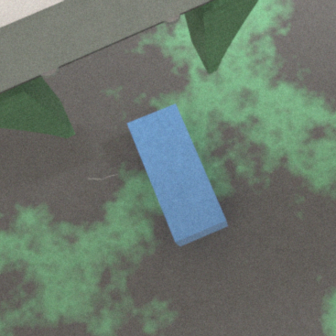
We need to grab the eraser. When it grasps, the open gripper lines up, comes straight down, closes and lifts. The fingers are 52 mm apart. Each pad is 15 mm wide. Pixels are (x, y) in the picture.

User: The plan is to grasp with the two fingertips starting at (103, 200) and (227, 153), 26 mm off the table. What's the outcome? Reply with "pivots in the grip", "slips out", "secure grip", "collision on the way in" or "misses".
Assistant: misses
